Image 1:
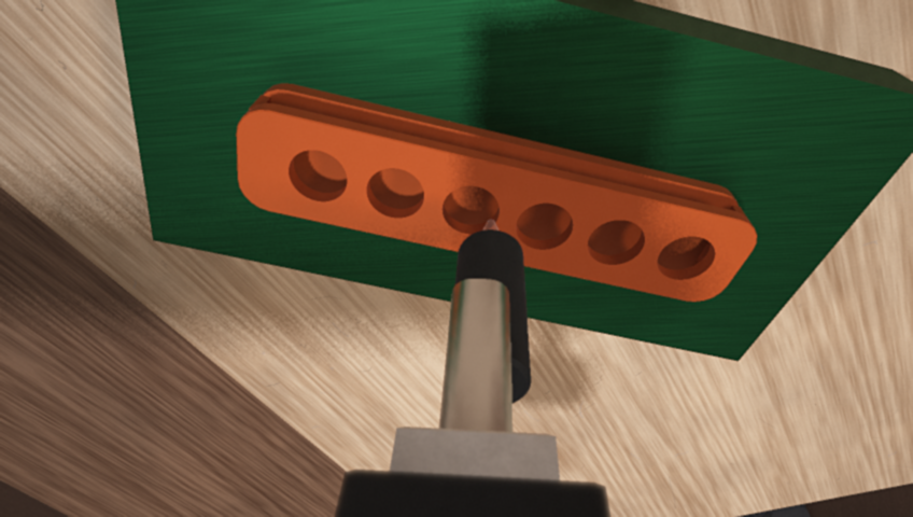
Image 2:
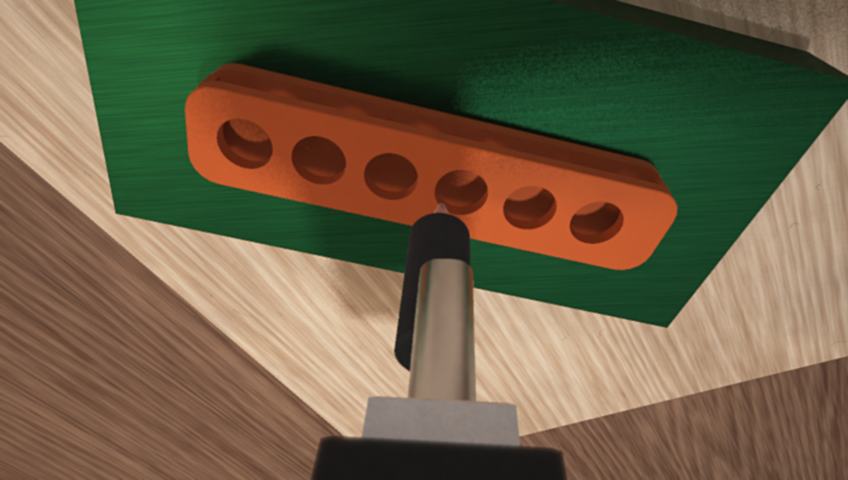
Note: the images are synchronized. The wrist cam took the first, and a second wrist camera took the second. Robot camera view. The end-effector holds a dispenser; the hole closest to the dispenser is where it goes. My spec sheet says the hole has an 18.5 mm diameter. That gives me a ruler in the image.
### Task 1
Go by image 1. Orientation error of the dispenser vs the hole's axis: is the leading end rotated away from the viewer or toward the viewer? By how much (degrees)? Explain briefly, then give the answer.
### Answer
Leading end at [491, 222]
20 mm back along its center line: [490, 262]
If it were straight, that would be at [490, 262]
The difference has a component of 0.0 px toward the viewer
At about 2.79 px/mm, that's 0.0 / 2.79 = 0.0 mm
Its rear end leans asin(0.0 / 20) = 0° that way
Final answer: 0 degrees
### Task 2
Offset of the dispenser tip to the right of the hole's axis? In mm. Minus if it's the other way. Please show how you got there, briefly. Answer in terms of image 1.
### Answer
Leading end at [491, 222], hole at [470, 210]
Gap along the axis ≈ 7.1 mm
Pushed straight in, it lands at [491, 209]
Its miss has a component of 20.4 px to the right
Scale that way ≈ 3.12 px/mm
Offset = 20.4 / 3.12 = 6.5 mm
Final answer: 6.5
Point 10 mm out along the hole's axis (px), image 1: [469, 228]
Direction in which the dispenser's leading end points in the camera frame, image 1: [0.06, -0.61, 0.79]
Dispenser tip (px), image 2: [441, 205]
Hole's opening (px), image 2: [461, 193]
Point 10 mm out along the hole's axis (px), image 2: [461, 209]
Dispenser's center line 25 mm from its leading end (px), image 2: [438, 253]
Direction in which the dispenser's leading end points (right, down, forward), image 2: [0.06, -0.61, 0.79]
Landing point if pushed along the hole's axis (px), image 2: [442, 194]
